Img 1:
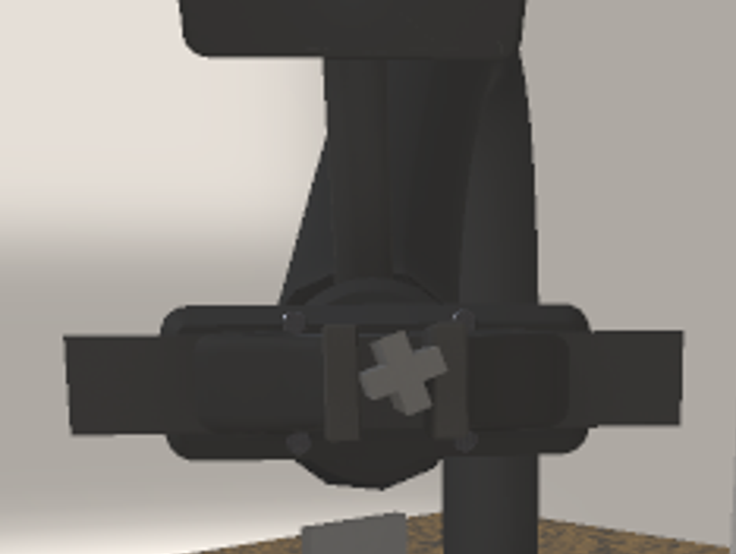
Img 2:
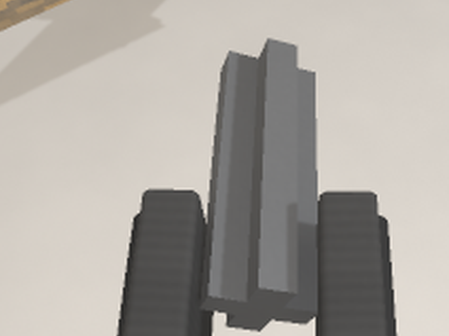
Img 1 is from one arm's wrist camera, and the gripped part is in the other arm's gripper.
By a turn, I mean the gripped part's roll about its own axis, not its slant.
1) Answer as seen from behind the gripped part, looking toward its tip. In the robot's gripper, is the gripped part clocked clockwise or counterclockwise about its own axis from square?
clockwise

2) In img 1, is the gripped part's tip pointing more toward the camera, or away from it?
toward
